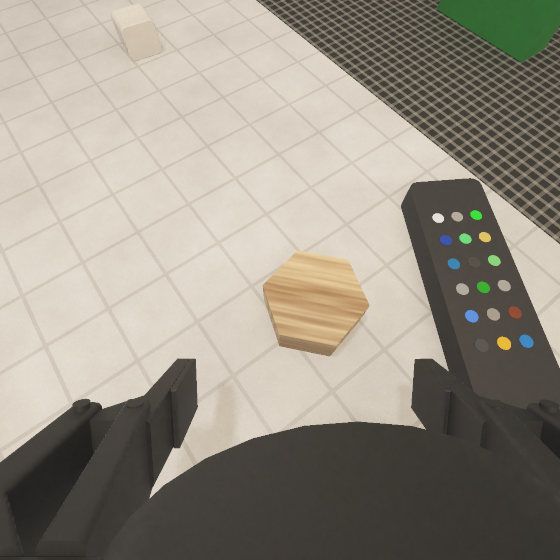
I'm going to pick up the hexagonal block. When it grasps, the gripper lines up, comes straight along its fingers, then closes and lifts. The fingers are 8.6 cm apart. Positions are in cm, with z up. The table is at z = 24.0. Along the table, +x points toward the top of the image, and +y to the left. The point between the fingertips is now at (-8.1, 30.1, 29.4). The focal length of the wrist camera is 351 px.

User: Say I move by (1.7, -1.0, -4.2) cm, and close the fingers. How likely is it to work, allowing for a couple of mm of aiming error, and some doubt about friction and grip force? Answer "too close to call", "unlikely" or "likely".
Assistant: unlikely

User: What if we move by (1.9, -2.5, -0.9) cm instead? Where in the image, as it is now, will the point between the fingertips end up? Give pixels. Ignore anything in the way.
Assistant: (359, 343)

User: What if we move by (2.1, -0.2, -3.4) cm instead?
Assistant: (303, 352)
